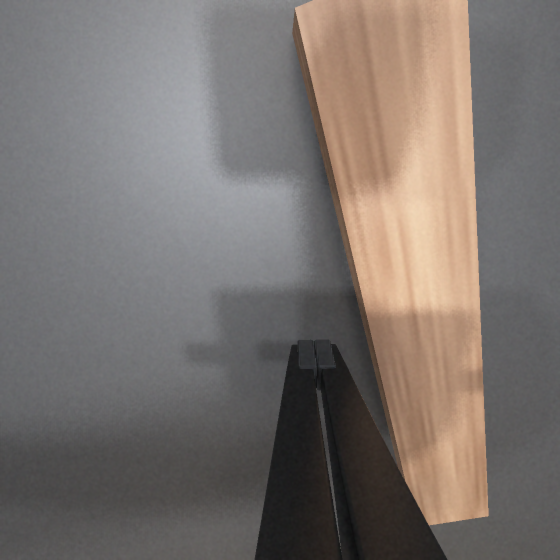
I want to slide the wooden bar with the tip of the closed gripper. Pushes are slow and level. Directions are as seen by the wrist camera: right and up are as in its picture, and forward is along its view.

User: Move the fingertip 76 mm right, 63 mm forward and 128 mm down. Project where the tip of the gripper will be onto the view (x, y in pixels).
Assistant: (433, 548)

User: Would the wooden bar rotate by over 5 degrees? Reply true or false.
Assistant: false

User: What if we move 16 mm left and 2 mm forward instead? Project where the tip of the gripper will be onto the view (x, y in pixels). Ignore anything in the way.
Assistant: (270, 349)

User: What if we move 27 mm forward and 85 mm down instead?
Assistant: (306, 523)

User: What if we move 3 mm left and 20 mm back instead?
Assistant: (310, 365)

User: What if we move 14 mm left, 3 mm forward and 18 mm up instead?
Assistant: (276, 301)

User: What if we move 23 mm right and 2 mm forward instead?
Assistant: (372, 350)

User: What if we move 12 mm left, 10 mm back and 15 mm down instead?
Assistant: (279, 403)

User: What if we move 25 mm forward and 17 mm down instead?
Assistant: (307, 376)
